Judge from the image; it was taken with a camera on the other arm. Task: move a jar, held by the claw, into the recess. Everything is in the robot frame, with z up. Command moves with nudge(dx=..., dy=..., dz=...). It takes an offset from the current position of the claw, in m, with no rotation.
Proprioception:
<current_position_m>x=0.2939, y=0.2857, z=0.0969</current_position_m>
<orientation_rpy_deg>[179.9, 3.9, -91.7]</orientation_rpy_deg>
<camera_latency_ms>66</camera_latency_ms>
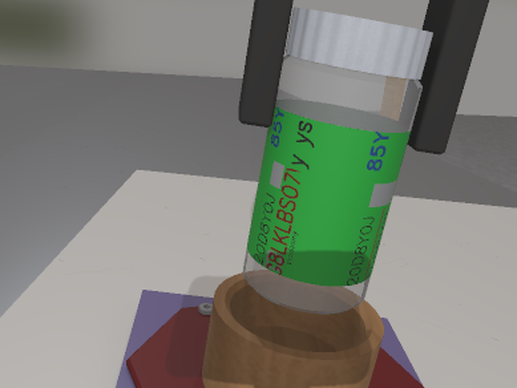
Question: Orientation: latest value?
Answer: [179.9, 3.9, -91.7]
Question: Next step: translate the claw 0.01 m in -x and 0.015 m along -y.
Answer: nudge(dx=-0.0100, dy=-0.0150, dz=0.0000)
